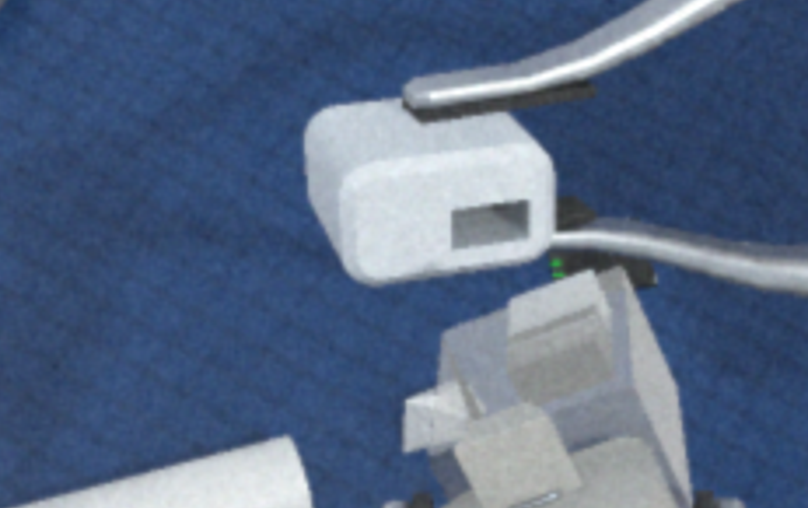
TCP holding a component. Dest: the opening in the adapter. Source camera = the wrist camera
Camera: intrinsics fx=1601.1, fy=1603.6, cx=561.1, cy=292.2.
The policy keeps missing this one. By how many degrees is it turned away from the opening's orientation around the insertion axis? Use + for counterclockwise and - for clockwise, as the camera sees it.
22°
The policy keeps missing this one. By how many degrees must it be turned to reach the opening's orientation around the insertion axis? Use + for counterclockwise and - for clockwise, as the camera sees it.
-22°
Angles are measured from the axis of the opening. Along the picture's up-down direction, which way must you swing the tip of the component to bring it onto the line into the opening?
Downward
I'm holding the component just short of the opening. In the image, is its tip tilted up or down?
Up
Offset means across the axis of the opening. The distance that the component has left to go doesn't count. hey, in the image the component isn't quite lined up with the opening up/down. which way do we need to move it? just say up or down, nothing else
down
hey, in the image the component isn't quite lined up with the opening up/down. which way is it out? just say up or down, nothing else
up
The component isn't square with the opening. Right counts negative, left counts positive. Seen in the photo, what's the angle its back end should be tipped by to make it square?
-18°
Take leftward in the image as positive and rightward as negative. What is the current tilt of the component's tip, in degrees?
-18°
